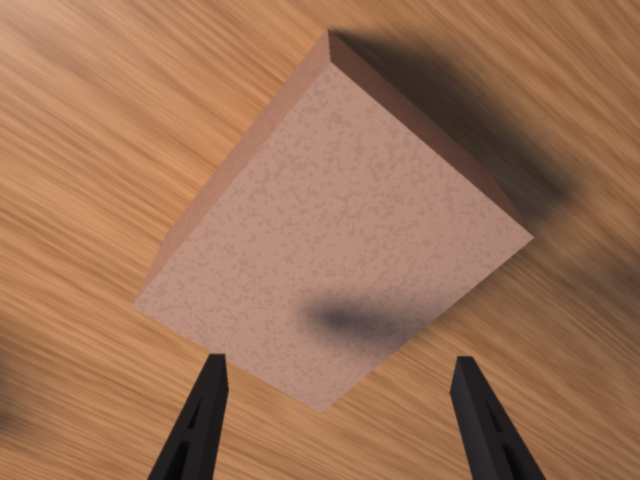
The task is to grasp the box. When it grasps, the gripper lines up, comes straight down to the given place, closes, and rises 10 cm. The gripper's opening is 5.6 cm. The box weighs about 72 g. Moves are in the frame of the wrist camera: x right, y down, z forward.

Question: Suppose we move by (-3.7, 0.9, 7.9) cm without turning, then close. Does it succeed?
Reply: No.

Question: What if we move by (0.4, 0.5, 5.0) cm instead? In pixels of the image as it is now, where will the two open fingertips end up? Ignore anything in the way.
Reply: (265, 348) and (427, 350)

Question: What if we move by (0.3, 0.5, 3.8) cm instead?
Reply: (258, 359) and (432, 360)

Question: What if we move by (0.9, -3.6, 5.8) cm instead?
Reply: (281, 230) and (436, 232)

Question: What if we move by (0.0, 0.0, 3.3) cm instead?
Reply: (246, 345) and (425, 347)

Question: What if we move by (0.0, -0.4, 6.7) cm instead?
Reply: (259, 316) and (407, 318)

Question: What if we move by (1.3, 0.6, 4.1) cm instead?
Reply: (289, 359) and (460, 361)
